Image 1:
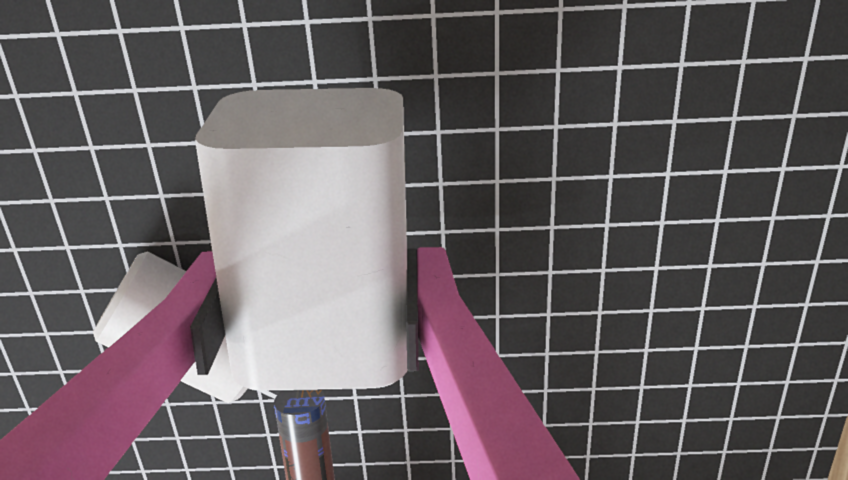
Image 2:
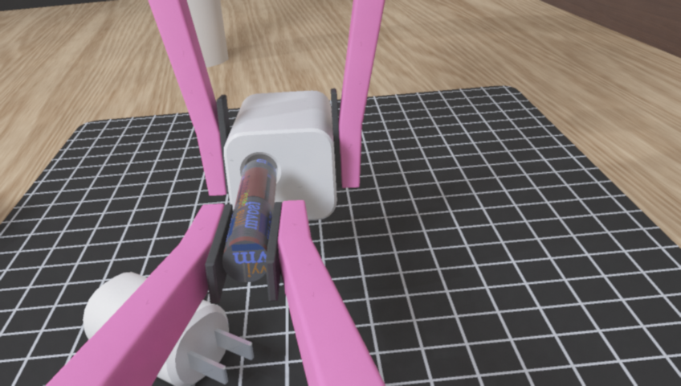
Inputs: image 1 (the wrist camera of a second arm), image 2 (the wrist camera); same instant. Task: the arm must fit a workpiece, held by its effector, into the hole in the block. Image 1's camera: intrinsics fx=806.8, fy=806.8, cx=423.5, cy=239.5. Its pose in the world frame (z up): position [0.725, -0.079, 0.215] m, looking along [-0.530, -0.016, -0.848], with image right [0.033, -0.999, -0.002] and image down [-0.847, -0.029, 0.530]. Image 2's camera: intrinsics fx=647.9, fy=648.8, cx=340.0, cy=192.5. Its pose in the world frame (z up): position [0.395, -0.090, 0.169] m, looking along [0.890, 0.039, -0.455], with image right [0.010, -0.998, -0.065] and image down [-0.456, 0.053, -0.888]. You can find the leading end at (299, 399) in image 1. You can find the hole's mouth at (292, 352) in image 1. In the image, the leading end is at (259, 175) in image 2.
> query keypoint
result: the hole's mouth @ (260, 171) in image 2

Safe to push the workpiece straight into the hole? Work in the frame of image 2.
No. Move the workpiece 2.8 mm away from the camera. Then push it straight in.
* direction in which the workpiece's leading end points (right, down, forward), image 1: [-0.04, -0.89, -0.45]
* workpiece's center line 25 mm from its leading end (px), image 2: (255, 203)
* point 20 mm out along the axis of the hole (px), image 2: (255, 192)
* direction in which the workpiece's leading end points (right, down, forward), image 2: [-0.06, -0.37, 0.93]
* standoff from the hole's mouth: 11.4 mm
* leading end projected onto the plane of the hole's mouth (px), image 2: (262, 164)
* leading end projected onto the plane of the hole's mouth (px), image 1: (294, 359)
